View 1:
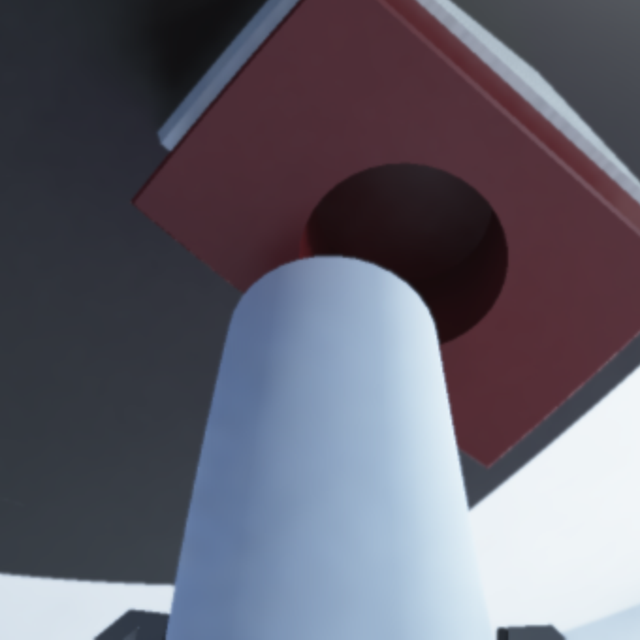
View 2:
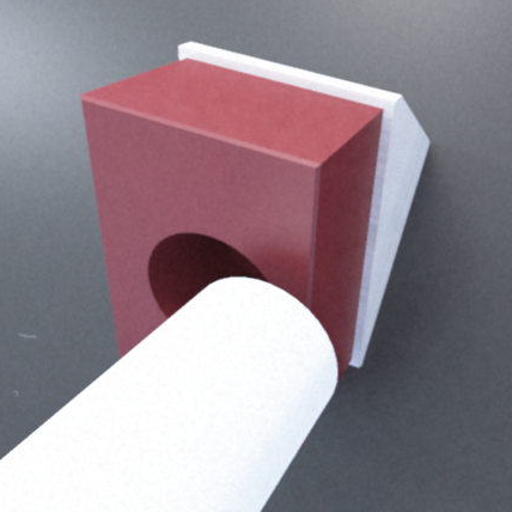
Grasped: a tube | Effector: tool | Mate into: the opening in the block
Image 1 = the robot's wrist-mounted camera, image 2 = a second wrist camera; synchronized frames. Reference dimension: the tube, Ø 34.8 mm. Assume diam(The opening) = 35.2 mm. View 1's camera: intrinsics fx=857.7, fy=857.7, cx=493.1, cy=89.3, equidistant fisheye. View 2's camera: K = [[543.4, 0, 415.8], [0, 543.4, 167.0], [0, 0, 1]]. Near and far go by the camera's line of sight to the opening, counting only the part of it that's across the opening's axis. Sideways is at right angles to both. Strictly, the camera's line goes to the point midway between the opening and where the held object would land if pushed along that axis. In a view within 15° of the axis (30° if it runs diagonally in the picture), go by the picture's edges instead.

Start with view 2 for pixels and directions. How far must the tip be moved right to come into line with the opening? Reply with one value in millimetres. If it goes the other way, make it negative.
-15.3
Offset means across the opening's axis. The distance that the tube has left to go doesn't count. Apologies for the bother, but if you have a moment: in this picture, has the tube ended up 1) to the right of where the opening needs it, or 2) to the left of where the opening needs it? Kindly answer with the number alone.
1
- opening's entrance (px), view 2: (212, 299)
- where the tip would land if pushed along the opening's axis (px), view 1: (335, 326)
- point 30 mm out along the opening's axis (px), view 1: (404, 356)
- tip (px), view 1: (332, 349)
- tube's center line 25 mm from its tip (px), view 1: (330, 444)
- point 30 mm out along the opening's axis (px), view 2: (109, 401)
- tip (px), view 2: (261, 350)
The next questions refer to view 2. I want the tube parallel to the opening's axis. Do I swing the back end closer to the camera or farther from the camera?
farther
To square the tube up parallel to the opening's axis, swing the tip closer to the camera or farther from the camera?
closer
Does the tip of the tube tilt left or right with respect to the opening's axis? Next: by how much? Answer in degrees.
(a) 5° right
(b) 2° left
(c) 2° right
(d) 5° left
c
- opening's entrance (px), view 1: (403, 261)
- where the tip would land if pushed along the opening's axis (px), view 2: (280, 325)
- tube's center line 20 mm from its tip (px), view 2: (198, 423)
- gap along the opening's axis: 7.8 mm
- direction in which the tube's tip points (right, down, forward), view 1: [-0.15, -0.27, 0.95]
